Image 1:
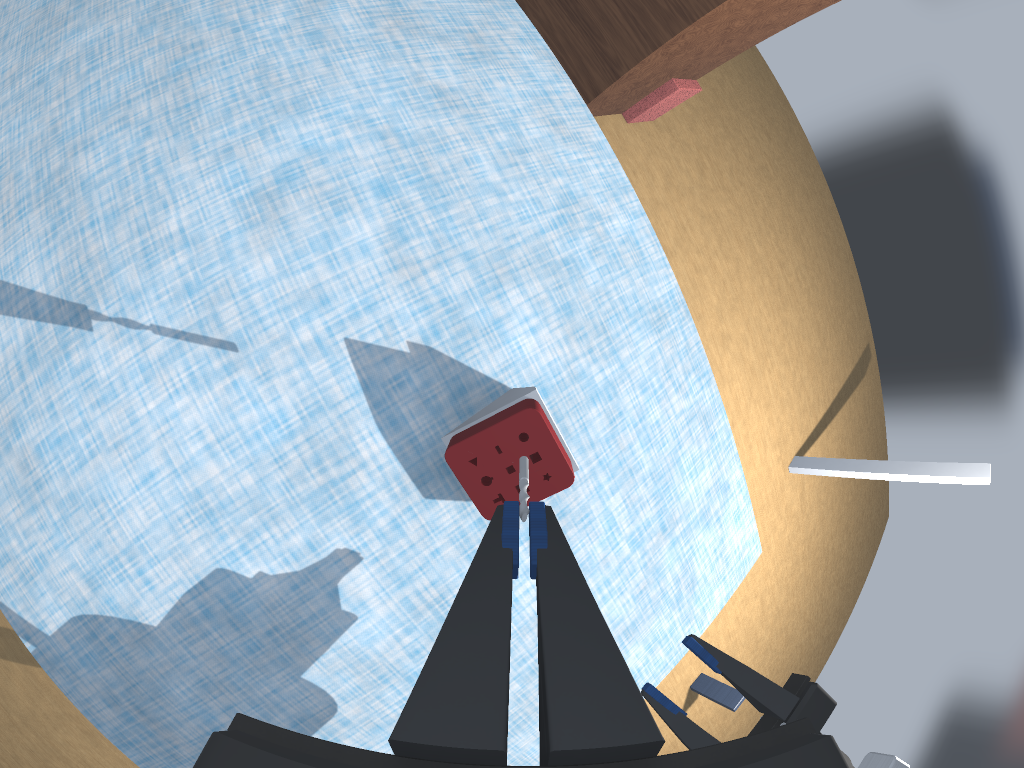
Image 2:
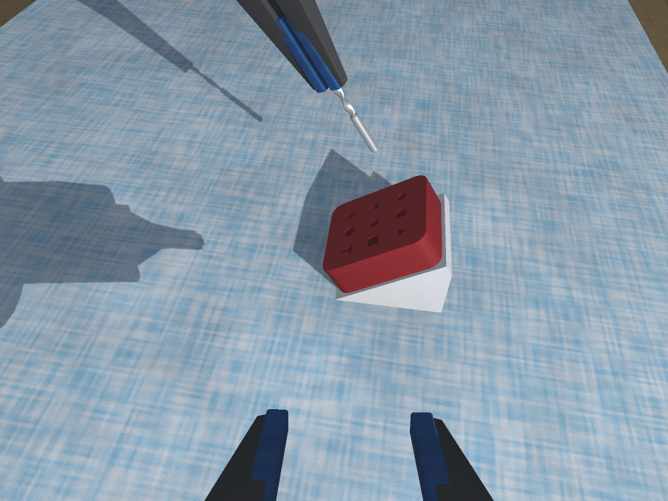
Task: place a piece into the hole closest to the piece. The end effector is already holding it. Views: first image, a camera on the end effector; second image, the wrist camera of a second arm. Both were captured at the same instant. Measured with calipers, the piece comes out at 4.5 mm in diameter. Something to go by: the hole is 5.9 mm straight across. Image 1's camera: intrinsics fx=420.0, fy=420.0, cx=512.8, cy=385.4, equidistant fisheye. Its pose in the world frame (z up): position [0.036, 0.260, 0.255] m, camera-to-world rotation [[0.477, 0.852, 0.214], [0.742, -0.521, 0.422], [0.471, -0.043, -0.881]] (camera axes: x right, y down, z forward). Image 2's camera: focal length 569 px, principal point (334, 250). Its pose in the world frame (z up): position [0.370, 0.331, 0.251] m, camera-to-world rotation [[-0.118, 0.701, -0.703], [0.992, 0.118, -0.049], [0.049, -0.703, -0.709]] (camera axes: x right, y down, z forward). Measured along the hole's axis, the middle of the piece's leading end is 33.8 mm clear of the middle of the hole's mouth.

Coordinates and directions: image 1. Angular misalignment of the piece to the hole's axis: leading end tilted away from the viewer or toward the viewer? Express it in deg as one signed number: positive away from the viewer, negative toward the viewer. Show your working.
If it were straight, the piece would be seen about 25° from end-on
It's seen about 25° from end-on
Its rear end leans 25 - 25 = 0°
Answer: 0

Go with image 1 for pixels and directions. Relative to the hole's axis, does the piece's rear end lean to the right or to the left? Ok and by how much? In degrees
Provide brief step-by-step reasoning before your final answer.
Leading end at (523, 459)
50 mm back along its center line: (524, 512)
If it were straight, that would be at (524, 512)
The difference has a component of 0.0 px to the right
At about 2.56 px/mm, that's 0.0 / 2.56 = 0.0 mm
Its rear end leans asin(0.0 / 50) = 0° that way
Answer: 0°

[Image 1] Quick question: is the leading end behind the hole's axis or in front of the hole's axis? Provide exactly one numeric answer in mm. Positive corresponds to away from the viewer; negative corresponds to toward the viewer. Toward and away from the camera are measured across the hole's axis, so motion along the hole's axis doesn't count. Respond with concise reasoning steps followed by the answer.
Image 1: leading end at (523, 459), hole at (523, 437)
Image 2: leading end at (375, 150), hole at (402, 196)
Let g be the gap along the axis, d the offset away from image 1's camera, and s the offset to the right in image 1
s ≈ -0.1 mm
In image 1 it looks 11.2 mm out along the axis: 0.37 g + 0.93 d = 11.2
In image 2 it looks 28.6 mm out along the axis: 0.83 g - 0.37 d - 0.42 s = 28.6
Solving: g = 33.8 mm, d = -1.4 mm
Answer: -1.4
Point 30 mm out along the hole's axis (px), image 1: (524, 459)
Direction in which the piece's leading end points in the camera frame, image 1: [0.02, -0.25, 0.97]
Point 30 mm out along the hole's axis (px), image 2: (377, 157)
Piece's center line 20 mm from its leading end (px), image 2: (357, 121)
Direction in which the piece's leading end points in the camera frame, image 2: [0.51, 0.65, 0.56]
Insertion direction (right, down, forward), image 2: [0.51, 0.65, 0.56]
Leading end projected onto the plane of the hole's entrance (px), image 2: (403, 194)
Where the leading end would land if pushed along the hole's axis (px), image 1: (523, 435)
